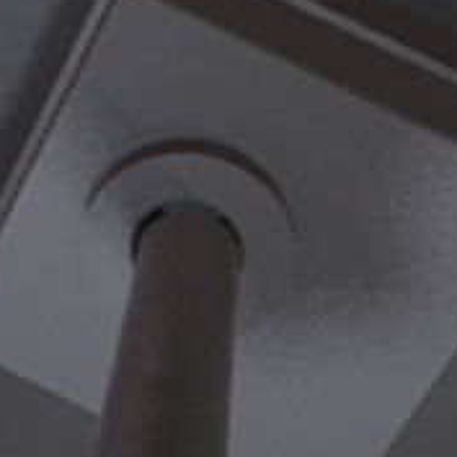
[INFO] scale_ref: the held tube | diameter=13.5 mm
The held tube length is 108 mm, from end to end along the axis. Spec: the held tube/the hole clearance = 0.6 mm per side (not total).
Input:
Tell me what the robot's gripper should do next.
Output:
It's lined up and straight, so push it straight in.

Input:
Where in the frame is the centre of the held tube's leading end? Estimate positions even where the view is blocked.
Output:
[188, 257]

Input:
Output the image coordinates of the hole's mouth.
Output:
[186, 252]

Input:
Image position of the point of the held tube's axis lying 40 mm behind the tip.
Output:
[164, 426]

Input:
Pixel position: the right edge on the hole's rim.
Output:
[240, 261]

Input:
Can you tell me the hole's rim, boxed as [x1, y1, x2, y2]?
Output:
[132, 203, 240, 300]

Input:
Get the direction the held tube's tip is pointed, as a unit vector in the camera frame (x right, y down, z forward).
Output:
[0.20, -0.32, 0.93]

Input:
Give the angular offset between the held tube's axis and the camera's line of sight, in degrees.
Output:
26 degrees

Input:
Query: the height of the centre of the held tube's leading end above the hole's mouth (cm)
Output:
0.22 cm

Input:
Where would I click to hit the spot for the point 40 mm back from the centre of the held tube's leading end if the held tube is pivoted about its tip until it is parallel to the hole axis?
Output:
[164, 426]

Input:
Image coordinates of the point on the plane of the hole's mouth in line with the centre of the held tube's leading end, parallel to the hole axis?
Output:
[189, 250]
